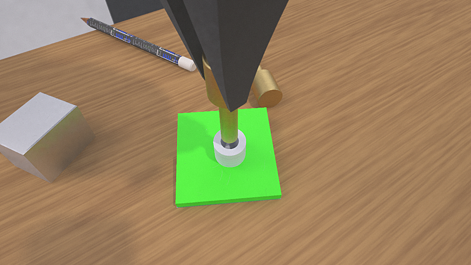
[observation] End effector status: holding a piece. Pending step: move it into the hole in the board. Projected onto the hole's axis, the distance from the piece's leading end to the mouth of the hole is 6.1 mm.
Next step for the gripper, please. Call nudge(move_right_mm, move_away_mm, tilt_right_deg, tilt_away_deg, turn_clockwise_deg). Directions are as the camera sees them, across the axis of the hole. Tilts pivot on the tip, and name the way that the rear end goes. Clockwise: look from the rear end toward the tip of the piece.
nudge(0.0, 0.1, 0, 0, 0)
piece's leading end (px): (229, 135)
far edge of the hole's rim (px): (229, 133)
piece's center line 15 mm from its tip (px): (228, 121)
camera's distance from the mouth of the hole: 17.6 cm
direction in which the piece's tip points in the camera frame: [-0.01, 0.54, 0.84]
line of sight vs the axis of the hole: 30 degrees
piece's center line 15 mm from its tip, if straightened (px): (228, 121)
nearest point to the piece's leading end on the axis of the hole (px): (229, 135)
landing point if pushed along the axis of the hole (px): (229, 141)
